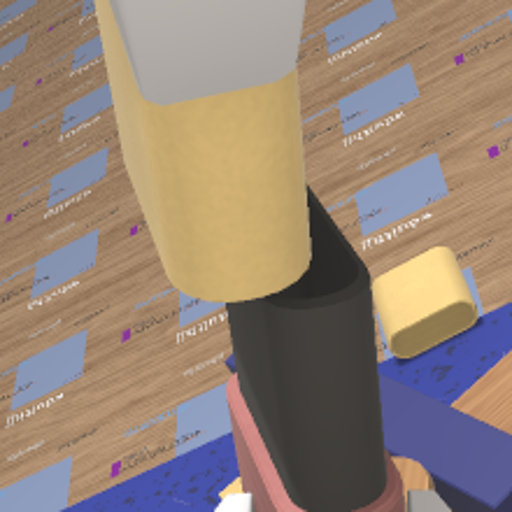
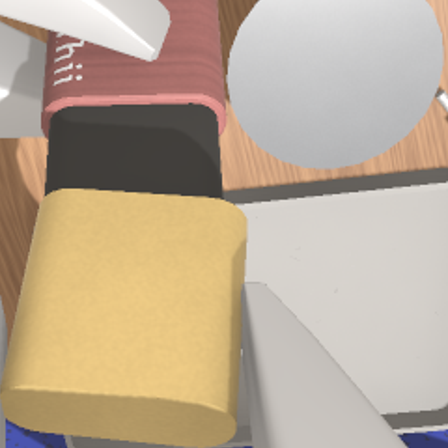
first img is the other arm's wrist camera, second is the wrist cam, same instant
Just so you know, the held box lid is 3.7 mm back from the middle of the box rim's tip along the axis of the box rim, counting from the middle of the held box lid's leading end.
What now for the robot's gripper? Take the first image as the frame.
Swing the held box lid's rear end 6.2° further from the camera, pivoting on its leading end. Shift the held box lid 6.2 mm to the right. Then guide it straight on.
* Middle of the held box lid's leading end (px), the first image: (211,204)
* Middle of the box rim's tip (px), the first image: (283,233)
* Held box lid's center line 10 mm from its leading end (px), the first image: (198,105)
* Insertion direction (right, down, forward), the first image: [0.10, 0.80, 0.59]
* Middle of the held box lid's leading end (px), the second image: (142,219)
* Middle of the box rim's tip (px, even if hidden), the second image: (133,226)
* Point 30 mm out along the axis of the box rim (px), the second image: (133,388)
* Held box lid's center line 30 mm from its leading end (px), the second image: (118,388)
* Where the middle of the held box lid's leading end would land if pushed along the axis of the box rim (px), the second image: (142,200)
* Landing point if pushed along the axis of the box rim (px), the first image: (217,240)
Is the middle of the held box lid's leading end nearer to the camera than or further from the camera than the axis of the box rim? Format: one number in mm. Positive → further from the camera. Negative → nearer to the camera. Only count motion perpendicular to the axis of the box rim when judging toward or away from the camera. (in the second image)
-6.0
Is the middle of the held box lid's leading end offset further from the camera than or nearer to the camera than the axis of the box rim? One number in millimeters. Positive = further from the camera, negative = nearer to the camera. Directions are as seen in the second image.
-6.0
